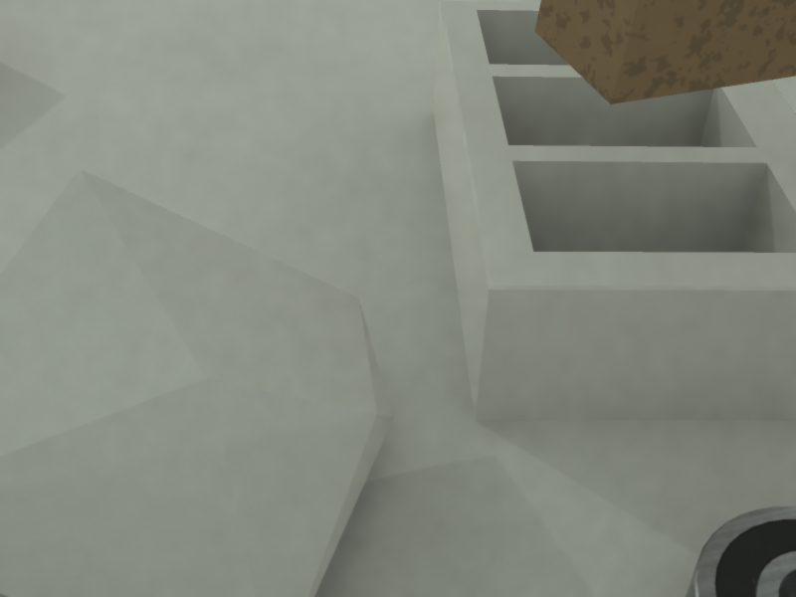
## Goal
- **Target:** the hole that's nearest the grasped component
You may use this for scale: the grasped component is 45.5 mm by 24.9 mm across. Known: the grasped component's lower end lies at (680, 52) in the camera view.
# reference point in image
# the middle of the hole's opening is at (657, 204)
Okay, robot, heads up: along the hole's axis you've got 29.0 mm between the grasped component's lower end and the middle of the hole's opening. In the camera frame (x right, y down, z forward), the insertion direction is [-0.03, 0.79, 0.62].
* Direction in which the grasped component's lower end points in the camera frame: [-0.10, 0.75, 0.66]
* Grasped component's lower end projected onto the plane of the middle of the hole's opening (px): (651, 192)
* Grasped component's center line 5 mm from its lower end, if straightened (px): (686, 25)
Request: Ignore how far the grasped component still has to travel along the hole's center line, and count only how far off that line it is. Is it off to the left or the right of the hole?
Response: left
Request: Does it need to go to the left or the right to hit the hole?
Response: right
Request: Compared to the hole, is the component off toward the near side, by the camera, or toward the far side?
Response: Toward the far side, 3.9 mm.
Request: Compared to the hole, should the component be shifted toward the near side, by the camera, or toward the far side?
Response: Toward the near side, 3.9 mm.
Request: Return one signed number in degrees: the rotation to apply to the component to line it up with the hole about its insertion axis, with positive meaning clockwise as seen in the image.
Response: 22
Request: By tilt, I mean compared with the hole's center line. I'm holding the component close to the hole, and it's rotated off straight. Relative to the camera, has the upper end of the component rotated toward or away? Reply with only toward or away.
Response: toward
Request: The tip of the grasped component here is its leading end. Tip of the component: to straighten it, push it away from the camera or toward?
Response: Toward
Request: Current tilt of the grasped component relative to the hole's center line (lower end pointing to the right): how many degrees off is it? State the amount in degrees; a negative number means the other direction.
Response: -5
